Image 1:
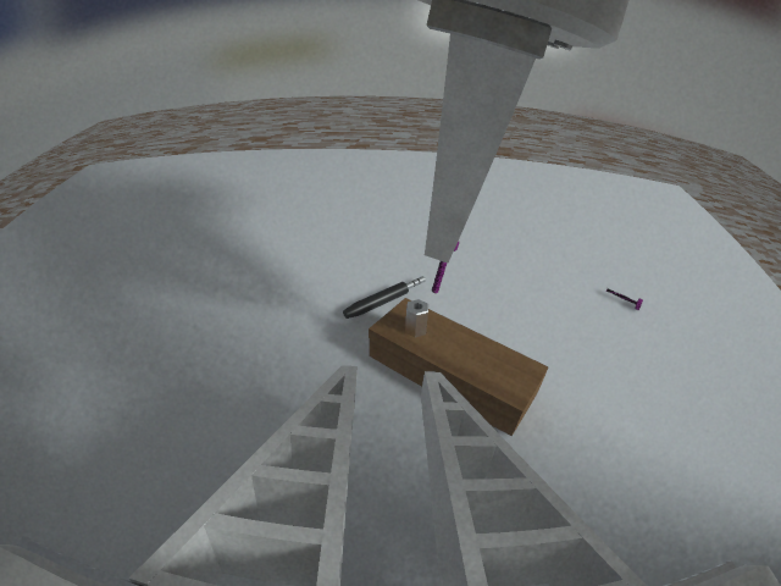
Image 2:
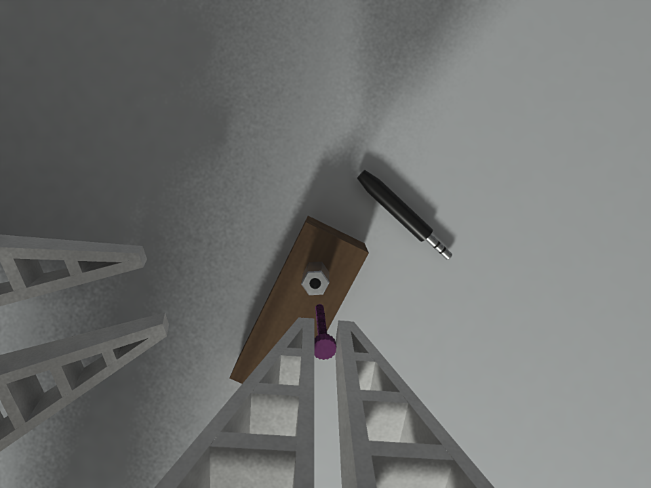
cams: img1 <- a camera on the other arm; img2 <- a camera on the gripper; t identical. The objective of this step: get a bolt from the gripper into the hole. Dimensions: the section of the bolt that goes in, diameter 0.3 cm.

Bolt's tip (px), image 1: (434, 291)
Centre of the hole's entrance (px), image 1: (417, 306)
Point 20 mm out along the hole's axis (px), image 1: (420, 265)
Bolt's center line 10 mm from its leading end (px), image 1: (441, 270)
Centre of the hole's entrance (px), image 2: (315, 283)
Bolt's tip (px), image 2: (319, 307)
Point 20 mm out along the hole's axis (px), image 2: (313, 303)
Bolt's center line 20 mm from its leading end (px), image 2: (323, 342)
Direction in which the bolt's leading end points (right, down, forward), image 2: [-0.07, -0.37, 0.93]
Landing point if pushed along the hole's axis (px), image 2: (319, 299)
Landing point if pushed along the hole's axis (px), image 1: (433, 305)
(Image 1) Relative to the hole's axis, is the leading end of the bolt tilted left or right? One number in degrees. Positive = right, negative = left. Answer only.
-9
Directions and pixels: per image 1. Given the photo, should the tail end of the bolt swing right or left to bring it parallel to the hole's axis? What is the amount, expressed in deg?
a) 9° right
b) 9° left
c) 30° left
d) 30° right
b
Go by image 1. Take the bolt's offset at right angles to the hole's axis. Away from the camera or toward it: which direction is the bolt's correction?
Toward the camera.
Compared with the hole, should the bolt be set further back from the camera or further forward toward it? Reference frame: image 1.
Further forward
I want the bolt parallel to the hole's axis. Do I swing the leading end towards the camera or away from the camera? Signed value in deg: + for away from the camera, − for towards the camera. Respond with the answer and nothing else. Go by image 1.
4
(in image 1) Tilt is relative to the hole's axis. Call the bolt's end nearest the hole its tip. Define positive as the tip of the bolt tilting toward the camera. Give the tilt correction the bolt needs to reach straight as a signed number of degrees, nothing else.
-4
